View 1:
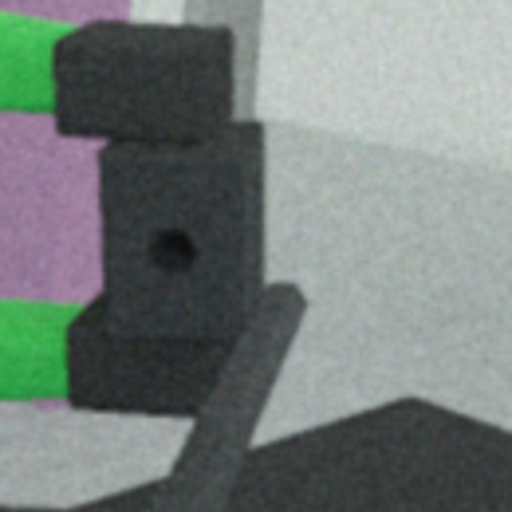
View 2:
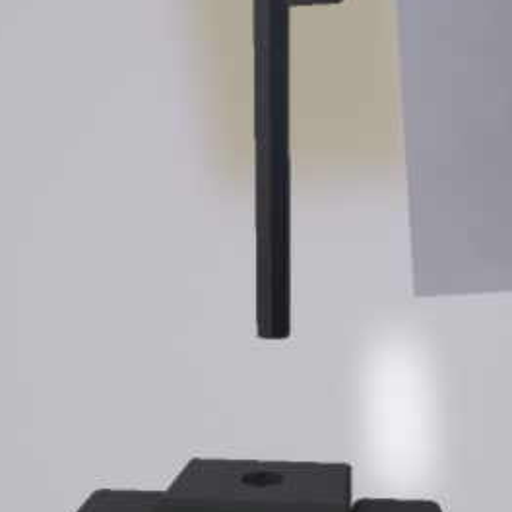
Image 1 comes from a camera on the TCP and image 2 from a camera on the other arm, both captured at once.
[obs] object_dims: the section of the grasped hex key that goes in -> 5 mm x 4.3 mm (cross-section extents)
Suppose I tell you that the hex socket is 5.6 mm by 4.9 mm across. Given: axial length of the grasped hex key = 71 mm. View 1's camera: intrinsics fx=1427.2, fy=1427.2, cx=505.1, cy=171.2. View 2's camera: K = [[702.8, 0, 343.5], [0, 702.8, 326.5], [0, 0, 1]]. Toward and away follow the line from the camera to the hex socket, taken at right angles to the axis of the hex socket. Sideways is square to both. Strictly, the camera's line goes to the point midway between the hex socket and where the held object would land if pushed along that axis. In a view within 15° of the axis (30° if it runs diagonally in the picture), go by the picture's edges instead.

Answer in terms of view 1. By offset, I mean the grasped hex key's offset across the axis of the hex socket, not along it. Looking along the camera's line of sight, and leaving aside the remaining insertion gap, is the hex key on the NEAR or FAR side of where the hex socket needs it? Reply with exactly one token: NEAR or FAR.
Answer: NEAR

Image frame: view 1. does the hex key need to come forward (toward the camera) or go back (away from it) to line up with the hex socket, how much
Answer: back, 6.9 mm

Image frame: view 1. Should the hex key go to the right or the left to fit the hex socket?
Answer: It should go to the left.
